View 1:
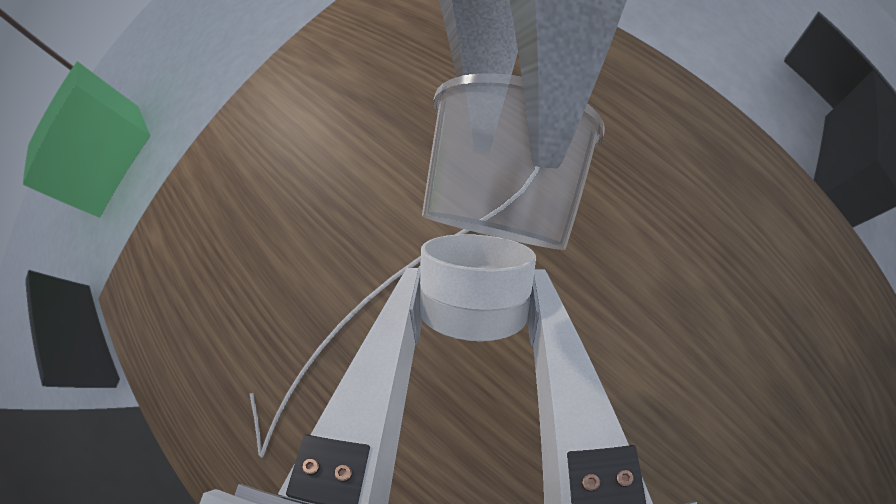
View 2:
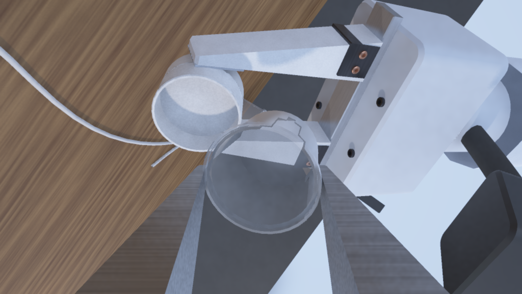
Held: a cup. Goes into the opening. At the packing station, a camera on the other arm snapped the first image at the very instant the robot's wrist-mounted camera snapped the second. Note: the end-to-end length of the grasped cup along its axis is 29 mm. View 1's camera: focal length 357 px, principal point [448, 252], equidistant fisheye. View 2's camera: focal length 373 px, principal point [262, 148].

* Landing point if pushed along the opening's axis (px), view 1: [488, 292]
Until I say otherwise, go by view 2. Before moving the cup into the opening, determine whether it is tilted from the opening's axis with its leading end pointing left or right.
Right
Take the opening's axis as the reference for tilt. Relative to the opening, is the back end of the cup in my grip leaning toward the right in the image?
No
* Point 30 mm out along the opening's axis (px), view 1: [485, 158]
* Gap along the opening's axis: 15 mm
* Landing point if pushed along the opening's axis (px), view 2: [275, 130]
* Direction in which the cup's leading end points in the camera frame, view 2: [0.23, -0.37, 0.90]
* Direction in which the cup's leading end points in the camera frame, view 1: [-0.23, 0.97, 0.03]
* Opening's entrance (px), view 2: [196, 116]
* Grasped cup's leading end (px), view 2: [276, 150]
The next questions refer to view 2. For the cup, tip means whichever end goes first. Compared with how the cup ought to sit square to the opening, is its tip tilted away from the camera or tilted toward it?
Away from the camera
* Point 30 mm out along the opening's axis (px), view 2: [184, 159]
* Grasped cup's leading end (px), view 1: [493, 233]
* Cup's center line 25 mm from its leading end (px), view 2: [262, 177]
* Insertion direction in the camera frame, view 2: [0.00, -0.59, 0.81]
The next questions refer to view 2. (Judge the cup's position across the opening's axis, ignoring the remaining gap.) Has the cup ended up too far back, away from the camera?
Yes
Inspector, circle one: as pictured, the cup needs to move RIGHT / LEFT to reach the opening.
Left
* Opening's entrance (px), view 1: [478, 249]
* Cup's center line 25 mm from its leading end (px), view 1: [516, 130]
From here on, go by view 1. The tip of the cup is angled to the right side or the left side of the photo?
It is angled to the left side.
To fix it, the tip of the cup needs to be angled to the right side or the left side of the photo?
It needs to be angled to the right side.
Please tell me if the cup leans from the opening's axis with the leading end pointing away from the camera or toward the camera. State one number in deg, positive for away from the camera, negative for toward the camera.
-17
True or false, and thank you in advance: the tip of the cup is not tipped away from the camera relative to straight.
True
